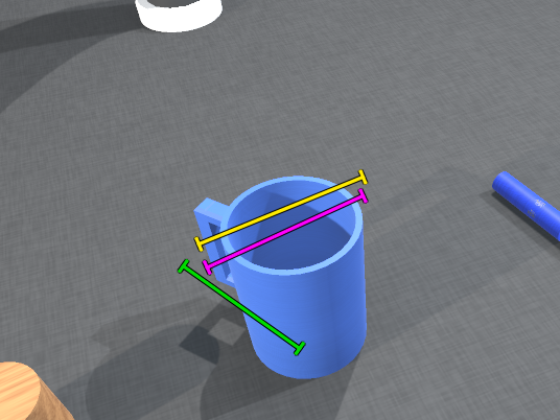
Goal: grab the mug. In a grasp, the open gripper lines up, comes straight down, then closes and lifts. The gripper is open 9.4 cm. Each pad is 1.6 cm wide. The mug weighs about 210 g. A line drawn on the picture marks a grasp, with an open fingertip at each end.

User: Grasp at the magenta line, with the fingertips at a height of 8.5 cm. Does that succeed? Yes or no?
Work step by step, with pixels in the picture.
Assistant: Open fingertips: [207, 267] and [363, 195]
Way in: clear.
The fingers overlap it by 0.9 cm from their tips.
Width at the pads: 7.2 cm
Once gripped, the pads press on it head-on.
Weight: about 210 g
Center of mass: [293, 284], 0.3 cm horizontally from the middle of where it's gripped
The pads can hold that.
Answer: Yes
